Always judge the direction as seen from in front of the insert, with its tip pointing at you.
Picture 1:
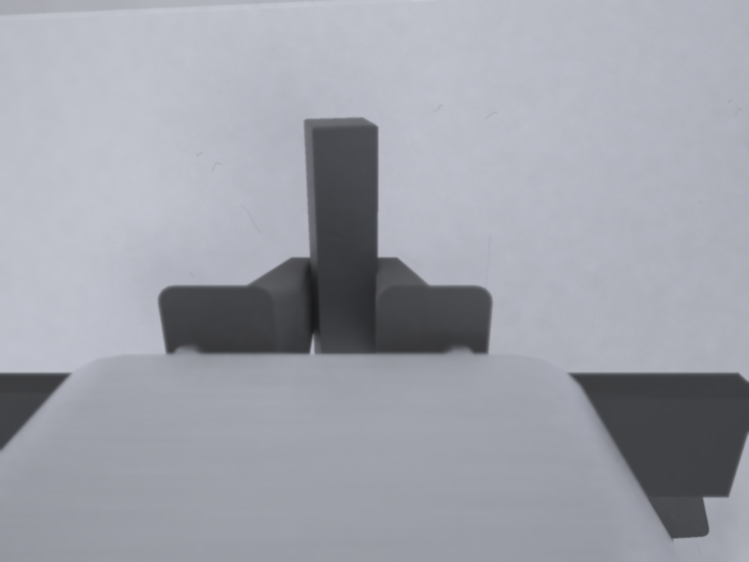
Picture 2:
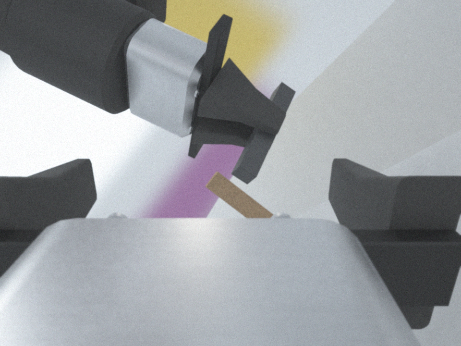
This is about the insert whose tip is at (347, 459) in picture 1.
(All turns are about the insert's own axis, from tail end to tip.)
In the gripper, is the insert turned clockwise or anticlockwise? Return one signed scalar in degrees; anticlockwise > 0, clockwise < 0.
-13
